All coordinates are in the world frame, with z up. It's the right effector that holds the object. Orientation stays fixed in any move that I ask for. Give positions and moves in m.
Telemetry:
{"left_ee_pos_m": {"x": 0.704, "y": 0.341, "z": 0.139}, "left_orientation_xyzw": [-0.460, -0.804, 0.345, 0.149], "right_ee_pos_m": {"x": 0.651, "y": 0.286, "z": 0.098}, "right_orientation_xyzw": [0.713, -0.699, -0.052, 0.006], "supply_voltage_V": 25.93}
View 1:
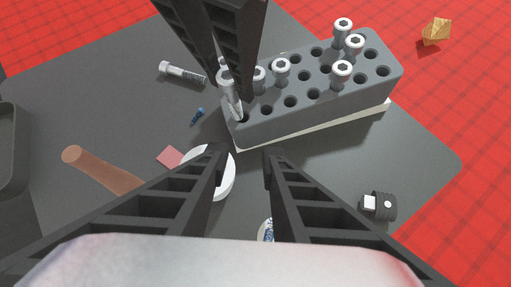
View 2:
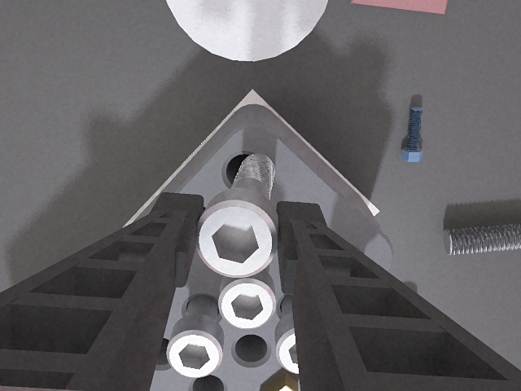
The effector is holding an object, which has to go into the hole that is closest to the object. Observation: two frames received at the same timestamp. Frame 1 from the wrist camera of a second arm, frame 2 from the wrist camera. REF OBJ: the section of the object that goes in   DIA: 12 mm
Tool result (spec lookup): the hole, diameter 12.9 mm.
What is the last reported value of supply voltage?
25.93 V
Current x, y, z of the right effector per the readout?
{"x": 0.651, "y": 0.286, "z": 0.098}
